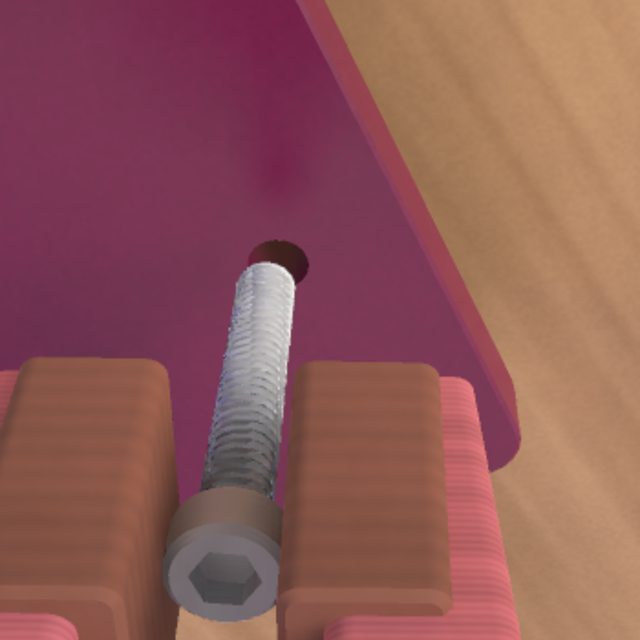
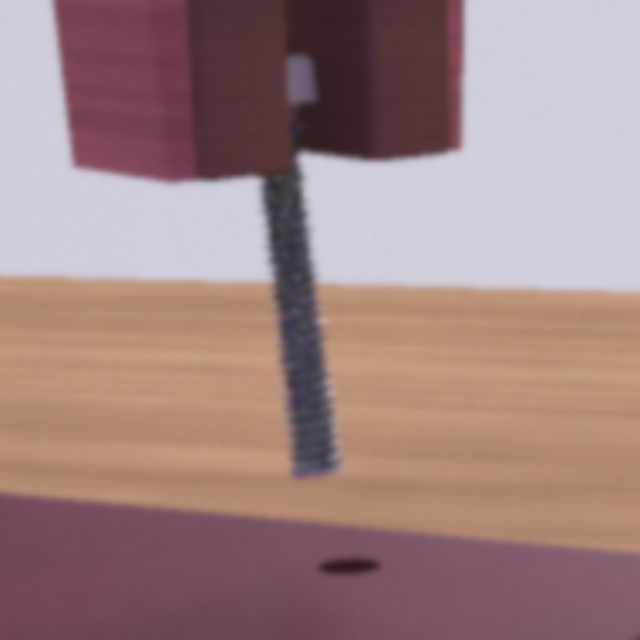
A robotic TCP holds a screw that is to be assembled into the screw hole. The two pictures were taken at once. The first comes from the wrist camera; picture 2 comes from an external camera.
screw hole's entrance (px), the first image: (278, 264)
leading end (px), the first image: (266, 286)
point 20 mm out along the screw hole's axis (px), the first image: (262, 416)
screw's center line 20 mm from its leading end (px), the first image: (247, 424)
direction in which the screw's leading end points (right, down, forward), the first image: [-0.03, -0.44, 0.90]
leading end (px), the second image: (318, 473)
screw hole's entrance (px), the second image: (349, 566)
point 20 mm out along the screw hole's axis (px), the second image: (338, 339)
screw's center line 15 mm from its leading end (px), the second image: (296, 302)
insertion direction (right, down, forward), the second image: [0.03, 0.98, 0.19]
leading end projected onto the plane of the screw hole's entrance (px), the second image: (322, 560)
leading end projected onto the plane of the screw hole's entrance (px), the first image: (272, 233)

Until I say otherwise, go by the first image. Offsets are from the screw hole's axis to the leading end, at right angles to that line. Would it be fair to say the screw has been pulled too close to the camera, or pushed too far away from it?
pulled

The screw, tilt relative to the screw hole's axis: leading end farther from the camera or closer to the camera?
farther

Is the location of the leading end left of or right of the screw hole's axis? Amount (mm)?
0.8 mm left

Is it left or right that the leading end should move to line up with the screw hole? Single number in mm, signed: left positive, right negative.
-0.8

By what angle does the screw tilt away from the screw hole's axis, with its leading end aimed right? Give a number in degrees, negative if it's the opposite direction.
1
